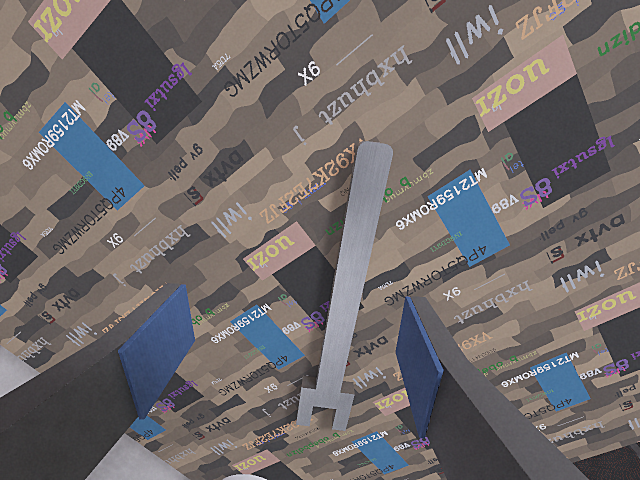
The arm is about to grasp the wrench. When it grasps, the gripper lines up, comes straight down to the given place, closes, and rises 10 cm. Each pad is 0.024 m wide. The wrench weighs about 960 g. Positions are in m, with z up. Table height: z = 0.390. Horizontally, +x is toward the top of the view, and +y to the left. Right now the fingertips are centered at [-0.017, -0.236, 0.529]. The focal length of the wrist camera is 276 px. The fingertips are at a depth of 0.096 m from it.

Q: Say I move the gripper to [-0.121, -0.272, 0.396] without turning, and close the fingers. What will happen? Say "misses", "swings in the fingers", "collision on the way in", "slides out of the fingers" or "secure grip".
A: secure grip
